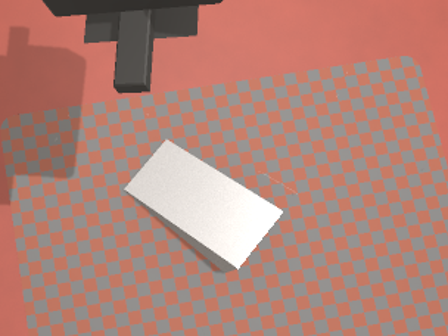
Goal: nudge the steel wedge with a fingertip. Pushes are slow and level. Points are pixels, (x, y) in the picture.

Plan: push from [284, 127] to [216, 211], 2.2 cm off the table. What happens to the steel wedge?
It slides along with almost no turn.
